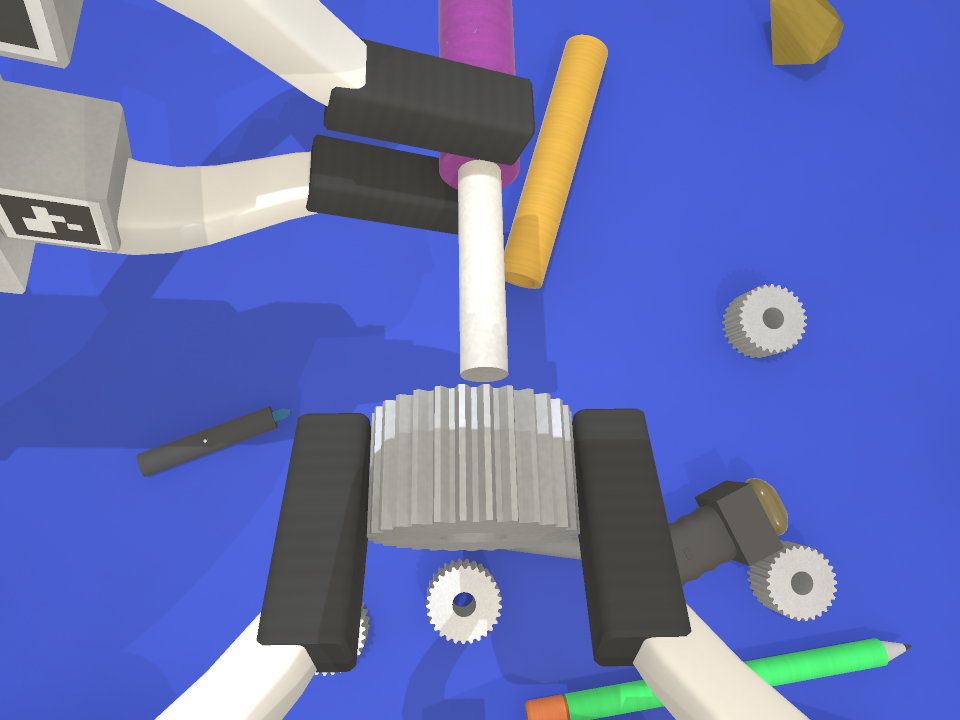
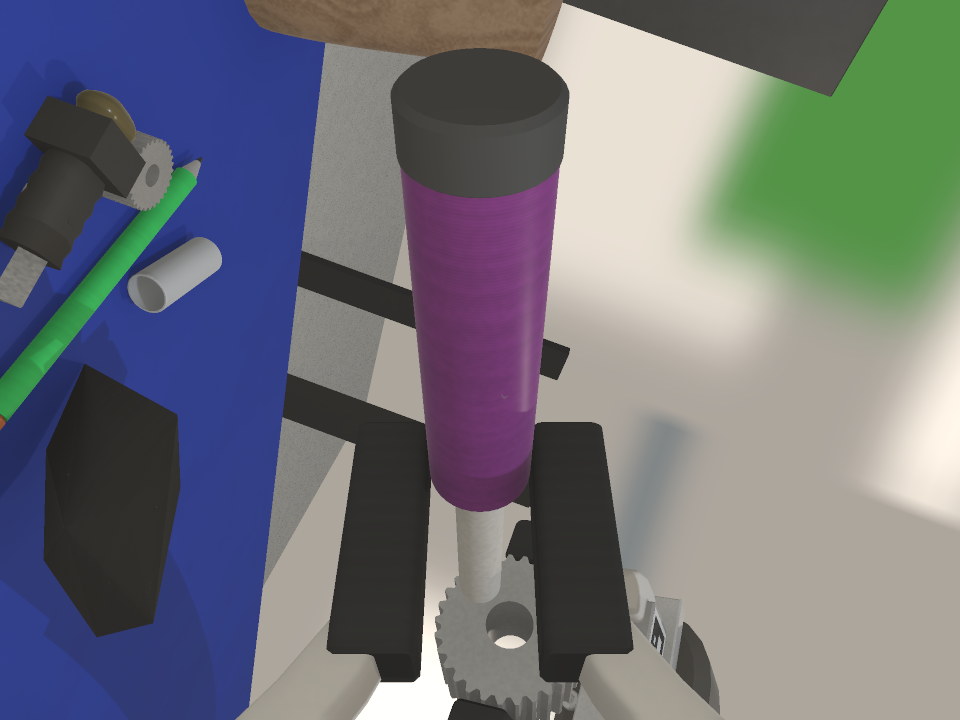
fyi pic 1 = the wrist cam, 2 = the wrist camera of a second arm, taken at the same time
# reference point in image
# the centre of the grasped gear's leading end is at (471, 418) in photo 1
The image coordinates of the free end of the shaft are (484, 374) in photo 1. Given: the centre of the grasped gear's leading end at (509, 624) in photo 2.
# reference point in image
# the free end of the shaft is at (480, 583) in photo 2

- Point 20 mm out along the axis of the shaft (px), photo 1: (487, 518)
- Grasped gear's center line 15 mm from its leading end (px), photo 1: (473, 536)
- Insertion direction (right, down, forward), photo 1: [-0.02, -0.94, 0.34]
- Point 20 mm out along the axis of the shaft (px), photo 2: (480, 629)
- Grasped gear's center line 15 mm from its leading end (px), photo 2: (510, 657)
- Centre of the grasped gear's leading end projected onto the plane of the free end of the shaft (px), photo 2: (511, 605)
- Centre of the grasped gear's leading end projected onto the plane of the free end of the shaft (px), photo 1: (470, 360)
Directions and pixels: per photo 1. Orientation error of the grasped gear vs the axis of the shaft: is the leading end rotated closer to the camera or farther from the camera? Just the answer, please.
Farther
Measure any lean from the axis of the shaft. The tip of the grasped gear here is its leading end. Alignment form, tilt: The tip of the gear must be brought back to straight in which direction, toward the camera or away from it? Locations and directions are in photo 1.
The tip must be brought back 2.7° toward the camera.
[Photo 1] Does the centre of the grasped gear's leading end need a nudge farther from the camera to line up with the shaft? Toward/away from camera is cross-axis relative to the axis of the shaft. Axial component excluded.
Yes
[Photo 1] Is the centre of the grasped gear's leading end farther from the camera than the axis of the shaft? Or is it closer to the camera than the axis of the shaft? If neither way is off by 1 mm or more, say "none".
Closer
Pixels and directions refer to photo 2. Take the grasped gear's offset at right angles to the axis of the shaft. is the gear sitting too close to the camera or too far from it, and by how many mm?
too close to the camera, 3 mm
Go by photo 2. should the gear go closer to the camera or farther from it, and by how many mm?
farther from the camera, 3 mm
